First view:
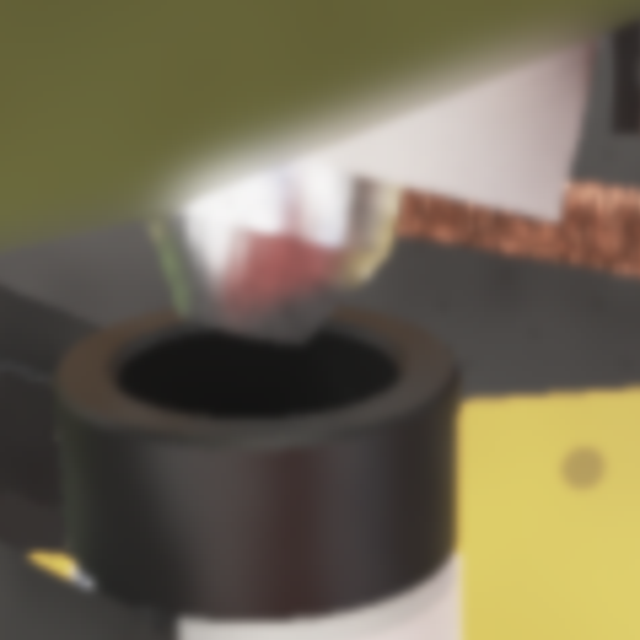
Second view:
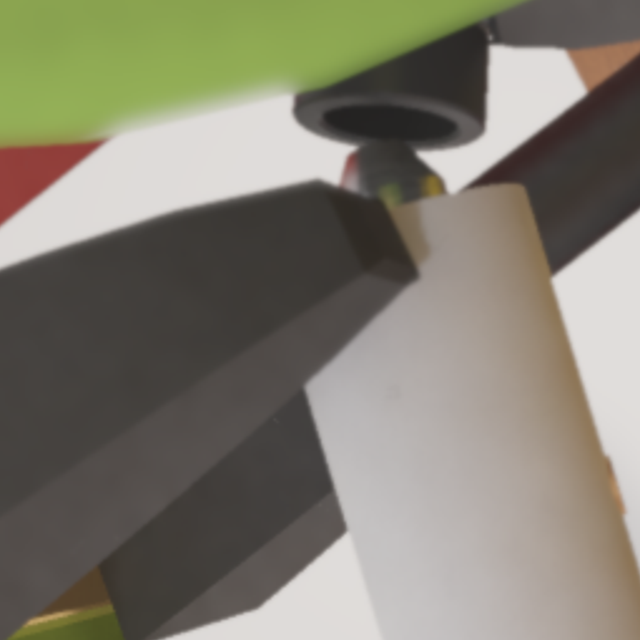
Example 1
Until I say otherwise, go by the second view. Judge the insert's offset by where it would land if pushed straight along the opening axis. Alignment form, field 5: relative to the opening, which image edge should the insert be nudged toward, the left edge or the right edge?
Right edge

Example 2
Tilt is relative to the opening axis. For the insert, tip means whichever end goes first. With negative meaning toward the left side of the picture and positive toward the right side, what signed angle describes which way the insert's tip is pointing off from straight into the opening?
-20°

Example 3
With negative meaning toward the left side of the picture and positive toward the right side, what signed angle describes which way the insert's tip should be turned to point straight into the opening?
+20°

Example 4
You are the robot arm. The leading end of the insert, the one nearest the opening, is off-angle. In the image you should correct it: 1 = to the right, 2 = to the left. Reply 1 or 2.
1

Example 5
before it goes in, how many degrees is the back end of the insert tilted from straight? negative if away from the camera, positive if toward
-2°

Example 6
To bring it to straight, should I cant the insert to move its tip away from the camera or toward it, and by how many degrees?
Tip away from the camera, 2°

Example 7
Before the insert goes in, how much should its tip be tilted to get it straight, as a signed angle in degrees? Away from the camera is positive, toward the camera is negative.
+2°
